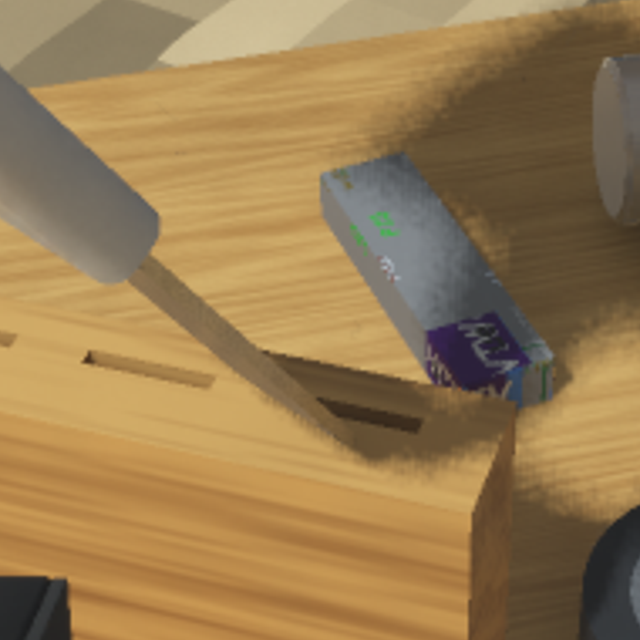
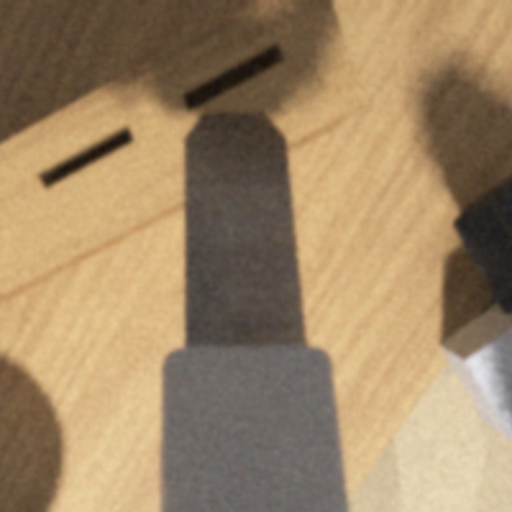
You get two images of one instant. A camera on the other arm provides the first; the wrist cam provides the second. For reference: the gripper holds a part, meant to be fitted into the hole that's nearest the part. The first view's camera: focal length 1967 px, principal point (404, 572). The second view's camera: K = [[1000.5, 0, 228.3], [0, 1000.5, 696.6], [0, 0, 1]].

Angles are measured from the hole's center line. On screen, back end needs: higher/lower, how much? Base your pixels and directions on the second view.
Higher, 33°
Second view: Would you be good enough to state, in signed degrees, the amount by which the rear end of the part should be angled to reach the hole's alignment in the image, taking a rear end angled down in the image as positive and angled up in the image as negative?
-33°
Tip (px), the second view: (233, 115)
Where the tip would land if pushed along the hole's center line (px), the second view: (233, 116)
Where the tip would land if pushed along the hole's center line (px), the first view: (323, 436)
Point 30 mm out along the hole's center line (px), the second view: (233, 50)
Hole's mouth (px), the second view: (232, 77)
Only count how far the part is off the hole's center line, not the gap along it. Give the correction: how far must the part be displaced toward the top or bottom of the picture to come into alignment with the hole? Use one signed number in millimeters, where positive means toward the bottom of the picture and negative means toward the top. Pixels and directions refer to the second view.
-5.4 mm
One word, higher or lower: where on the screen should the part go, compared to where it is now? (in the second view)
higher
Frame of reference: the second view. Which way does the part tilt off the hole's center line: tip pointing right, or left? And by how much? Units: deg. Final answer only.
Left, 1°
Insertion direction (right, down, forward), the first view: [0.01, 0.68, 0.74]
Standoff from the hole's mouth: 1.6 mm
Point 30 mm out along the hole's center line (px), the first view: (346, 212)
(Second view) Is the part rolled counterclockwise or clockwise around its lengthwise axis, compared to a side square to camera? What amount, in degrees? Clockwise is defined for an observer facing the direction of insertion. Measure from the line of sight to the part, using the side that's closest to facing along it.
Clockwise, 4°
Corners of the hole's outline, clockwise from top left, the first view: (291, 391), (424, 419), (417, 434), (284, 405)
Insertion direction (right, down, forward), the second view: [0.00, -0.43, 0.90]
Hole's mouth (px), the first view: (353, 412)
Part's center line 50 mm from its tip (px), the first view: (123, 255)
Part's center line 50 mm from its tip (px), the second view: (243, 316)
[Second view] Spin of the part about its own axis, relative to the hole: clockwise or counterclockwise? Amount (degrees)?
Clockwise, 25°
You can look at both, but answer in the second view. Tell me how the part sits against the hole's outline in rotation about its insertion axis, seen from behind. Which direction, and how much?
Clockwise, 25 degrees
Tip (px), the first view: (323, 426)
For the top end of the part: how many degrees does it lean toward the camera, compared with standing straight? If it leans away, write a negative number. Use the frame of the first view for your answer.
+25°
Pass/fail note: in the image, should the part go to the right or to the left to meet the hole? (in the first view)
To the right
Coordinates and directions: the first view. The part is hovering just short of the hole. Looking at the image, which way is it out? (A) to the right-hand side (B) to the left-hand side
B
